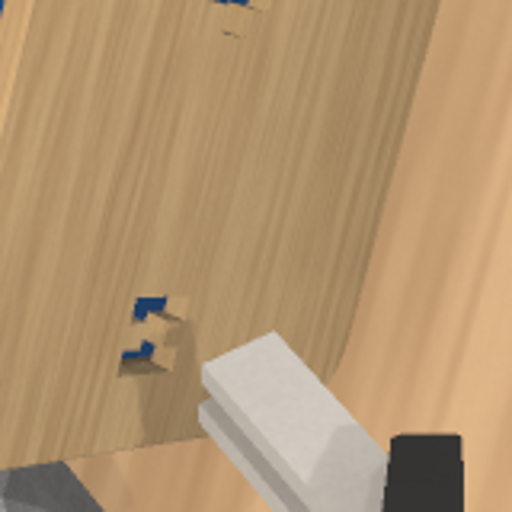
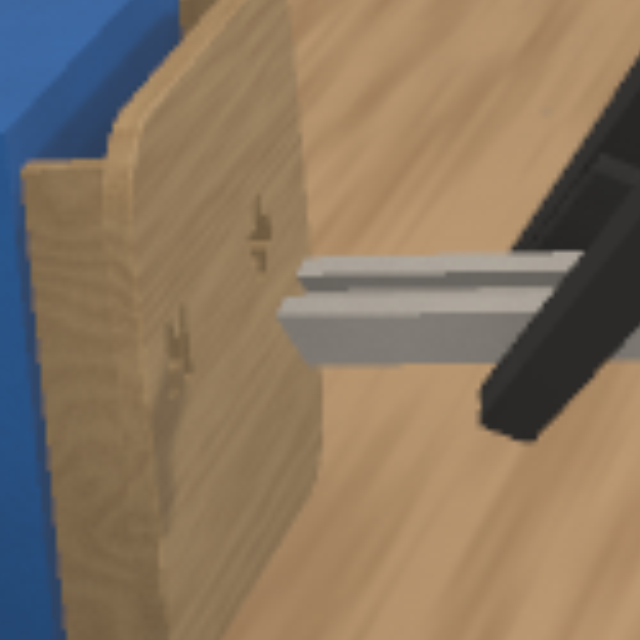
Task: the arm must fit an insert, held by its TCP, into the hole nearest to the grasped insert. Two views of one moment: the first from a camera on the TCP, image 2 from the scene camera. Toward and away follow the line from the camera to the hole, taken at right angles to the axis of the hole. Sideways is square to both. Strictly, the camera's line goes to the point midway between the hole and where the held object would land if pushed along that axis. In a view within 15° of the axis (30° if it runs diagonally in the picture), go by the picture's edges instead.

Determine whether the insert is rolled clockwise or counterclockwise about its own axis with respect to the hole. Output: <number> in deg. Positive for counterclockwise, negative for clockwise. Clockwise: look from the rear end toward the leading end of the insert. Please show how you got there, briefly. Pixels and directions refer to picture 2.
Across its leading end, its midline runs from [291, 341] to [321, 282]
Matched to the hole, that would run from [285, 325] to [326, 298]
So it's rolled about 29° counterclockwise
=> +29

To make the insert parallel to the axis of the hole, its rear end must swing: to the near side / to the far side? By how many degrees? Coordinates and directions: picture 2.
20° to the far side
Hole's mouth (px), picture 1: [154, 335]
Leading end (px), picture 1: [236, 375]
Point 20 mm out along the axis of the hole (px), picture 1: [312, 409]
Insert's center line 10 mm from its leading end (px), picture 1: [299, 448]
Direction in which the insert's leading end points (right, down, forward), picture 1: [-0.64, -0.57, 0.51]
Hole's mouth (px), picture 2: [178, 350]
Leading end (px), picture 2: [306, 311]
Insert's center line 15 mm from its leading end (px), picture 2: [433, 309]
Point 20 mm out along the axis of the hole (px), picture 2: [374, 343]
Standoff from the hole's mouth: 13.1 mm
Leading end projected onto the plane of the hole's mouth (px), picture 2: [178, 316]
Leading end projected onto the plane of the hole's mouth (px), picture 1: [133, 328]
